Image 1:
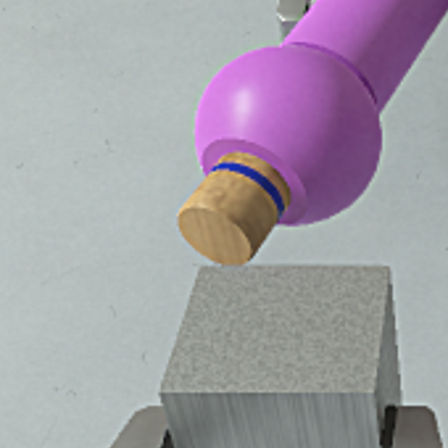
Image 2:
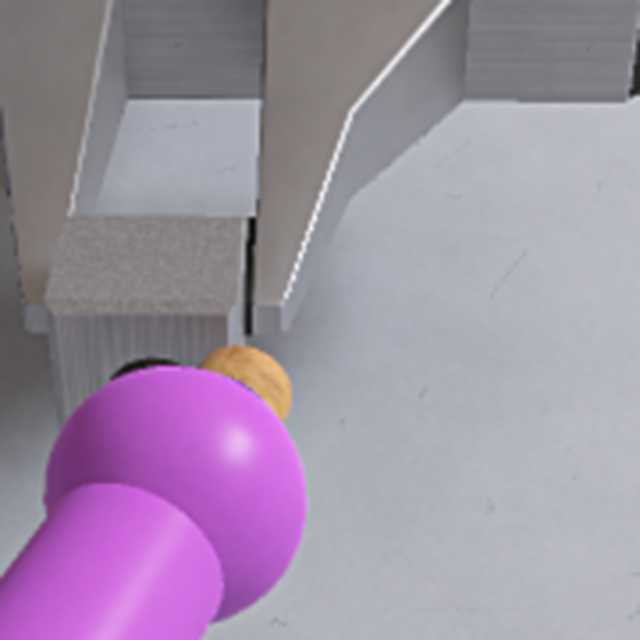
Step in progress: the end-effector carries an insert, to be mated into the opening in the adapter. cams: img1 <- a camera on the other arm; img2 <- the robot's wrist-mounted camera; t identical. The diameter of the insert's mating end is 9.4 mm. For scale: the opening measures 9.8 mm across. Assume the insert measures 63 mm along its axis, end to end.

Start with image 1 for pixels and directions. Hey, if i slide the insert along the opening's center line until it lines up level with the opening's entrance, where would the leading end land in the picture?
(198, 286)
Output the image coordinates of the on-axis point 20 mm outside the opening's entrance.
(327, 203)
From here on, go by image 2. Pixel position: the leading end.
(246, 385)
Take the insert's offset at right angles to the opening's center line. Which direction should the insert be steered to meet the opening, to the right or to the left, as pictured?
It should be steered to the left.
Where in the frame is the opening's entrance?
(154, 395)
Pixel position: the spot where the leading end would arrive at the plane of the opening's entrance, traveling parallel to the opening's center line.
(249, 339)
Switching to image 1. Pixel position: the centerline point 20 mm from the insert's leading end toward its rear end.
(302, 117)
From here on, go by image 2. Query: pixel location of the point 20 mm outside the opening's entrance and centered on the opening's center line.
(135, 542)
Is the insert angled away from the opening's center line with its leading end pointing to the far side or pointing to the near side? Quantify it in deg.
2 deg to the far side
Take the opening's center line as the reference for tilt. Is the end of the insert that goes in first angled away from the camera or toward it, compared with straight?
away
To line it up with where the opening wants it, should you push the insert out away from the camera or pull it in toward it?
Push out
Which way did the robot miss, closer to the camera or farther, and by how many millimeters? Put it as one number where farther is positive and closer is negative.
-8 mm
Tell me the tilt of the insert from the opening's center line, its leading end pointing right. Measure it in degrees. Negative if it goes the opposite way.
19
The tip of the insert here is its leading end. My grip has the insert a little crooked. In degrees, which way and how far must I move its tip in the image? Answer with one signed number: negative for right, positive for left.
19°
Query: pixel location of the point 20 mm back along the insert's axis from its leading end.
(159, 521)
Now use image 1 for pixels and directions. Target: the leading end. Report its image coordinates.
(214, 237)
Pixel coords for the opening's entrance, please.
(300, 333)
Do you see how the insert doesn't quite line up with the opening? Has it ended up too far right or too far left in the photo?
It's ended up too far left.
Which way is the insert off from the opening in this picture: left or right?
left
